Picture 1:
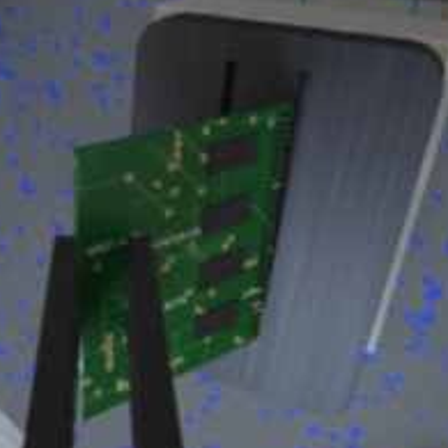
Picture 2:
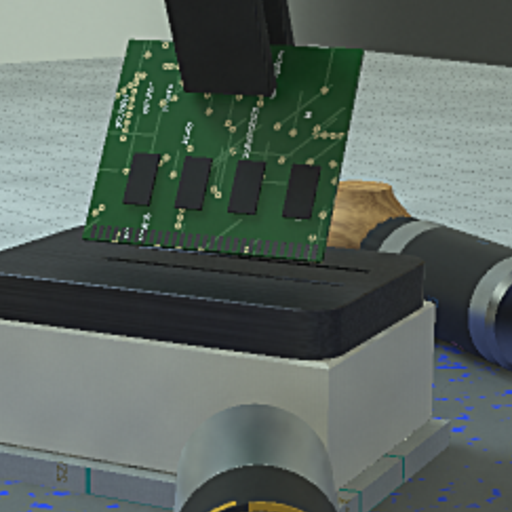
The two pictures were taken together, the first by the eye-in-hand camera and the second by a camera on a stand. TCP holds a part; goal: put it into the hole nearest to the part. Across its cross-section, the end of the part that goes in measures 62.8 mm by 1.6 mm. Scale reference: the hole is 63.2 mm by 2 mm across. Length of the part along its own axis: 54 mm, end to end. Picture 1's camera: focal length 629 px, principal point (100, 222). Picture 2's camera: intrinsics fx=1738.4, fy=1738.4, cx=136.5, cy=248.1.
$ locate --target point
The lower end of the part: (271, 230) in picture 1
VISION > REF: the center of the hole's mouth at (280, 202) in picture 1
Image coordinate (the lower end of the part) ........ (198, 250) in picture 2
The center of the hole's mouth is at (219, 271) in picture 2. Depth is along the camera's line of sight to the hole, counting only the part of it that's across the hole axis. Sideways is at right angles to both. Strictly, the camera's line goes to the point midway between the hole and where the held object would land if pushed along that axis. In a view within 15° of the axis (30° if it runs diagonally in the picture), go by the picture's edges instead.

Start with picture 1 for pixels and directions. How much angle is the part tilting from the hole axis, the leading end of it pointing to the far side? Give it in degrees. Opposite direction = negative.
-11
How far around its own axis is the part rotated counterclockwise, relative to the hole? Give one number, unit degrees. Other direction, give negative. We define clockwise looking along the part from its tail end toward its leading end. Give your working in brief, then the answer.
Across its leading end, its midline runs from (257, 333) to (287, 107)
Matched to the hole, that would run from (253, 330) to (293, 109)
So it's rolled about 3° counterclockwise
Answer: 3
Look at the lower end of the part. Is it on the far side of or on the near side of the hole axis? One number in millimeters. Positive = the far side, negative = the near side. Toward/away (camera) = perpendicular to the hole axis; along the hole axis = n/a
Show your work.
Picture 1: leading end at (271, 230), hole at (280, 202)
Picture 2: leading end at (198, 250), hole at (219, 271)
Let g be the gap along the axis, d the offset away from picture 1's camera, and s the offset to the right in picture 1
s ≈ 1.6 mm
In picture 1 it looks 6.9 mm out along the axis: 0.43 g + 0.9 d - 0.01 s = 6.9
In picture 2 it looks 4.8 mm out along the axis: 0.98 g + 0.15 d - 0.15 s = 4.8
Solving: g = 4.3 mm, d = 5.6 mm
Answer: 5.6
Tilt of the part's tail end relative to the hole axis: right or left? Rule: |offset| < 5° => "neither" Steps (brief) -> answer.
Leading end at (271, 230)
50 mm back along its center line: (96, 293)
If it were straight, that would be at (203, 345)
The difference has a component of 122.3 px left
At about 5.33 px/mm, that's 122.3 / 5.33 = 22.9 mm
Its tail end leans asin(22.9 / 50) = 27° that way, so its leading end points right
Answer: Left
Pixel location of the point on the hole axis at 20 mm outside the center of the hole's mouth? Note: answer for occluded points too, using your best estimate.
(259, 236)
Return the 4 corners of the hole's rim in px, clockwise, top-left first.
(300, 75), (309, 76), (263, 308), (256, 306)
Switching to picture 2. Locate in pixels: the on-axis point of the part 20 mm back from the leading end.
(215, 173)
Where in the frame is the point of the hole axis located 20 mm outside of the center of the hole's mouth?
(220, 188)
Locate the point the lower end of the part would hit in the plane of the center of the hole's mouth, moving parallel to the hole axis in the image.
(198, 268)
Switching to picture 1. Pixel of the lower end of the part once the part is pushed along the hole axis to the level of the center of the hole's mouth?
(275, 223)
